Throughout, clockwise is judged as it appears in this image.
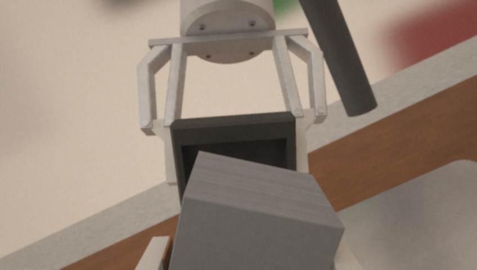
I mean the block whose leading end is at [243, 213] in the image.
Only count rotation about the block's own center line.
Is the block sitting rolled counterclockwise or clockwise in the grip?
Clockwise
